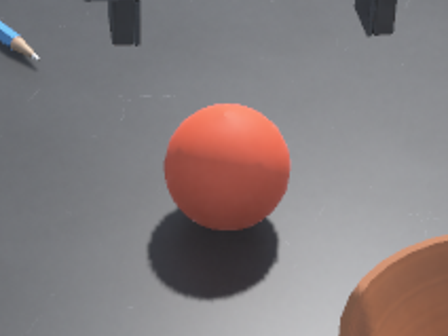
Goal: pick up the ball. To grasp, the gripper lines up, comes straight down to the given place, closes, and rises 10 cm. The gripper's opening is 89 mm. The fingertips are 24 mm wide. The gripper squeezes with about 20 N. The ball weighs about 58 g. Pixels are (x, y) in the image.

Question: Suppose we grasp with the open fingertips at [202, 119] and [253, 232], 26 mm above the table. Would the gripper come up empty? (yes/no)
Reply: no
